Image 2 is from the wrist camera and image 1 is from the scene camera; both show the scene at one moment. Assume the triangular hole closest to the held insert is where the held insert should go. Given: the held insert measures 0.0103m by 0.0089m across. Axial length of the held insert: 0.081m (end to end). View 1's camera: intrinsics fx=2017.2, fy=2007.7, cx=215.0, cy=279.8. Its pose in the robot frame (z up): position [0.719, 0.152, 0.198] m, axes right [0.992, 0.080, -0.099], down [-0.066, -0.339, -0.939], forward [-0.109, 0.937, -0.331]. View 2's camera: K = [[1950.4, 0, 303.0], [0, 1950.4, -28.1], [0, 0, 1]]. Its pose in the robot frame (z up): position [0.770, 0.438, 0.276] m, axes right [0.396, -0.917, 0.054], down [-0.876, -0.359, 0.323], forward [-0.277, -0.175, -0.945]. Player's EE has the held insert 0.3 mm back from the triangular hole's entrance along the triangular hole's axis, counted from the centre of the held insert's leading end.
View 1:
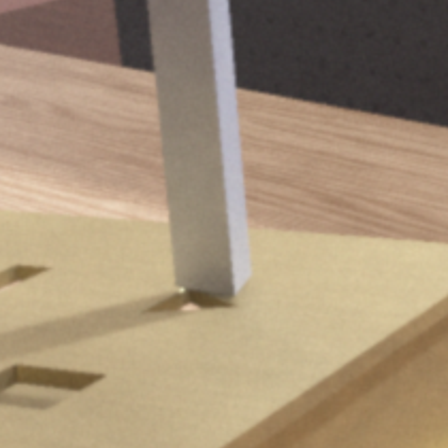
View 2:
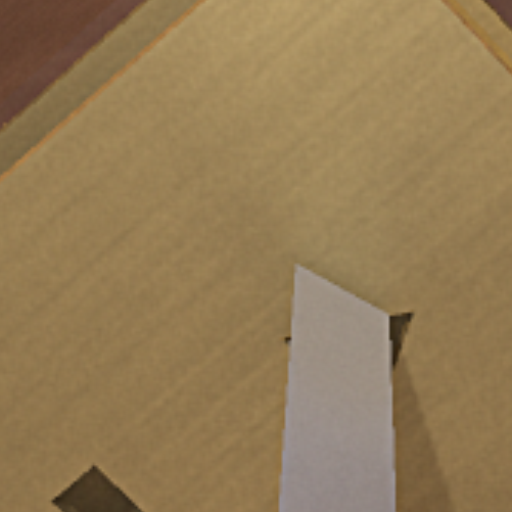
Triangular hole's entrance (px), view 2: [356, 360]
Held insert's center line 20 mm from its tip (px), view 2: [323, 418]
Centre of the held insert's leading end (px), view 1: [220, 287]
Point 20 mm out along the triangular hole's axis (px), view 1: [178, 145]
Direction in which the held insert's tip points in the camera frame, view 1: [0.09, 0.96, 0.25]
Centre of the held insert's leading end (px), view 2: [326, 311]
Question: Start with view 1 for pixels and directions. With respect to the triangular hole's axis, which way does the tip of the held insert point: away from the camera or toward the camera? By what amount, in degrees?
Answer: 1° toward
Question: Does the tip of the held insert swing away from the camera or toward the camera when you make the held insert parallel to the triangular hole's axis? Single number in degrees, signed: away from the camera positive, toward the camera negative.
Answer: 1
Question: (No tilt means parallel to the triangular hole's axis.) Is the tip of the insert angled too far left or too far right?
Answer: Too far right
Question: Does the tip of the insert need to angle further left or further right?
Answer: Further left
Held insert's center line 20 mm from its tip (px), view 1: [206, 133]
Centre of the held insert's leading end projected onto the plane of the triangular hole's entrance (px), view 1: [220, 290]
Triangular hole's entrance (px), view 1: [188, 301]
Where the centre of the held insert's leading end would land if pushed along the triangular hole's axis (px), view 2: [326, 310]
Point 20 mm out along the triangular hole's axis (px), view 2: [362, 466]
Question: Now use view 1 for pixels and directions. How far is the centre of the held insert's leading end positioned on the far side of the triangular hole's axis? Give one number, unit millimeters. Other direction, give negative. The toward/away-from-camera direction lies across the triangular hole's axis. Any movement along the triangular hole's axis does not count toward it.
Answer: 4.3
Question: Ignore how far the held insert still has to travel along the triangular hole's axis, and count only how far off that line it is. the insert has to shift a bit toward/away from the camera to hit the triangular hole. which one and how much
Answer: toward, 4.3 mm
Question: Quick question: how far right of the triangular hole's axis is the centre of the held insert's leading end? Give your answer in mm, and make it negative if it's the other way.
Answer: 4.1
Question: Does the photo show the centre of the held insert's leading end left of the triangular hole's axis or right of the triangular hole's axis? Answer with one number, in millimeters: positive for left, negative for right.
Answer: -4.1
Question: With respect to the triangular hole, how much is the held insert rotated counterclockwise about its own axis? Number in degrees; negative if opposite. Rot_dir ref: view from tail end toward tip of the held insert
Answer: -43
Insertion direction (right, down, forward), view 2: [0.00, -0.27, 0.96]
